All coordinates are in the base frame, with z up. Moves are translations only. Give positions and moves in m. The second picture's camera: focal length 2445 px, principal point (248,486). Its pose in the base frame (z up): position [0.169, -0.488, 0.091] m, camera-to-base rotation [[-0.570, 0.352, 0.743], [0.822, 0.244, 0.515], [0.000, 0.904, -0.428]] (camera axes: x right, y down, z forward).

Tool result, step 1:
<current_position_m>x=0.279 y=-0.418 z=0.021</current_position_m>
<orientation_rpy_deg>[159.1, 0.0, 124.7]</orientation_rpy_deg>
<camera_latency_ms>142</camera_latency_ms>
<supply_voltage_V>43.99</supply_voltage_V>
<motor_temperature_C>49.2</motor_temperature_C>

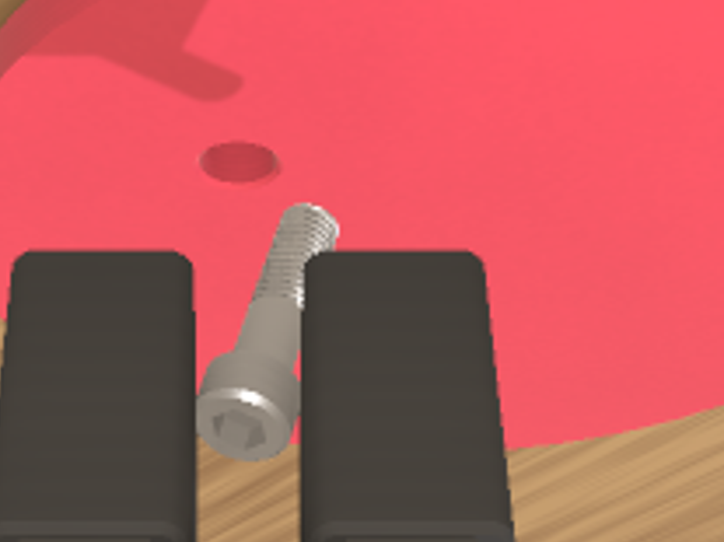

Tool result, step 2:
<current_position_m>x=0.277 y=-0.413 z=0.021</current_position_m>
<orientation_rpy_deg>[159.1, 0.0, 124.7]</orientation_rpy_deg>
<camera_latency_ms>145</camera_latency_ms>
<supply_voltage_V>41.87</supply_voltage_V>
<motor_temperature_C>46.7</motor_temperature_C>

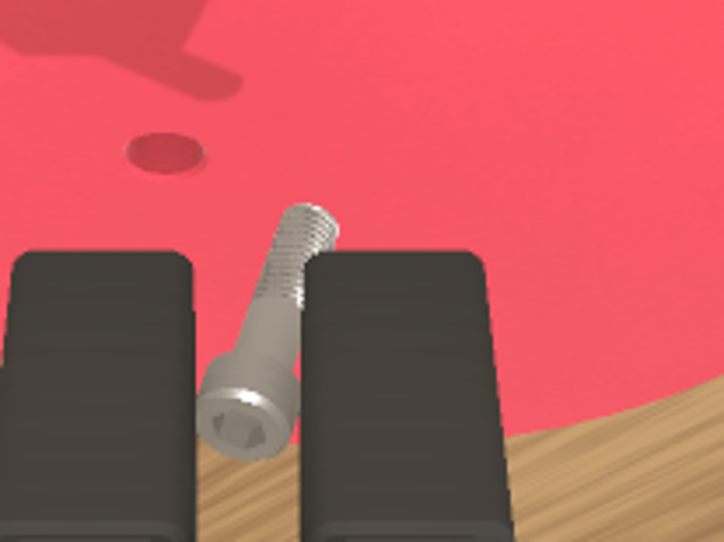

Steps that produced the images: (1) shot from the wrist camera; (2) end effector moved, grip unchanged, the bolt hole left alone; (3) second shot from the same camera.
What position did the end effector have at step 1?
x=0.279 y=-0.418 z=0.021
